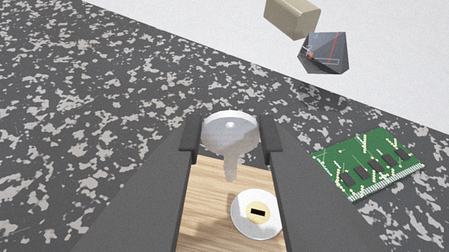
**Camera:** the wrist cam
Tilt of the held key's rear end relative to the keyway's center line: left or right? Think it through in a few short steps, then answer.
Leading end at (229, 180)
30 mm back along its center line: (230, 142)
If it were straight, that would be at (236, 144)
The difference has a component of 6.3 px left
At about 2.2 px/mm, that's 6.3 / 2.2 = 2.9 mm
Its rear end leans asin(2.9 / 30) = 6° that way, so its leading end points right
So: left
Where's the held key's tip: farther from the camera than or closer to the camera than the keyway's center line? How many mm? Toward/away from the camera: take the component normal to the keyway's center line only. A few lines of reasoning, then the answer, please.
Leading end at (229, 180), keyway at (257, 212)
Gap along the axis ≈ 5.9 mm
Pushed straight in, it lands at (228, 185)
Its miss has a component of 17.1 px farther from the camera
Scale that way ≈ 1.68 px/mm
Offset = 17.1 / 1.68 = 10.2 mm
So: farther, 10.2 mm
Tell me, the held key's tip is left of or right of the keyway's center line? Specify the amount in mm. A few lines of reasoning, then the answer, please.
Leading end at (229, 180), keyway at (257, 212)
Gap along the axis ≈ 5.9 mm
Pushed straight in, it lands at (228, 185)
Its miss has a component of 35.1 px left
Scale that way ≈ 1.92 px/mm
Offset = 35.1 / 1.92 = 18.3 mm
So: left, 18.3 mm
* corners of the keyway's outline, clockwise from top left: (251, 207), (265, 211), (264, 216), (250, 213)
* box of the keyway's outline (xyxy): [250, 207, 265, 216]
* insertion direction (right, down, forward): [-0.09, 0.67, 0.73]
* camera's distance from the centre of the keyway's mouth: 16.2 cm
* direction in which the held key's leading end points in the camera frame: [0.00, 0.69, 0.72]
